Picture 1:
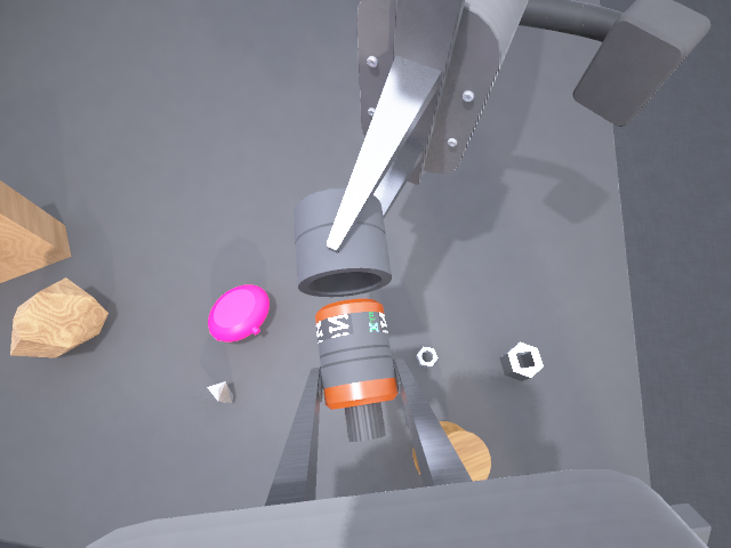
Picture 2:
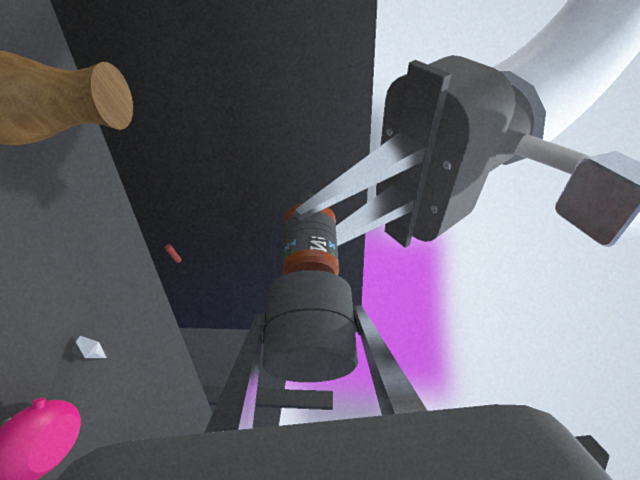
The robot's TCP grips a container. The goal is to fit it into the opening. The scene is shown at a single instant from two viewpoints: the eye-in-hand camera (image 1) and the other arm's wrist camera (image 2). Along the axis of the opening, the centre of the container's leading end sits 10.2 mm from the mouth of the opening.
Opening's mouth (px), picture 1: x=345, y=284
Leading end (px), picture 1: x=348, y=307
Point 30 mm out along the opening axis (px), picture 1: x=352, y=356
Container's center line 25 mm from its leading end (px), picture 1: x=357, y=368
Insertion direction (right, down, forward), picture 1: [-0.12, -0.94, 0.31]
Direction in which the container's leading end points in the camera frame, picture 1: [-0.15, -0.94, 0.31]
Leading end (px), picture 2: x=310, y=275
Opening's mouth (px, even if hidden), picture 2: x=309, y=293
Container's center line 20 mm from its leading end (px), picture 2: x=310, y=243
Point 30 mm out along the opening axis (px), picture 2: x=309, y=244
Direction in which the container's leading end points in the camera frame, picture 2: [0.03, 0.79, -0.61]
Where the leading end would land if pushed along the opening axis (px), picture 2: x=311, y=293
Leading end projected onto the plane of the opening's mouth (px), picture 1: x=346, y=283
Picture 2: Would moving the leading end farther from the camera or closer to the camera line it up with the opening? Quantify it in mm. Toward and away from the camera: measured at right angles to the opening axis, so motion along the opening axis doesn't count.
0.4 mm farther
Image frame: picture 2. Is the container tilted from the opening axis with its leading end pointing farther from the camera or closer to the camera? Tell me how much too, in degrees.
2° farther
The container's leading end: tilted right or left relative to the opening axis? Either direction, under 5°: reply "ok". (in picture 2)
ok
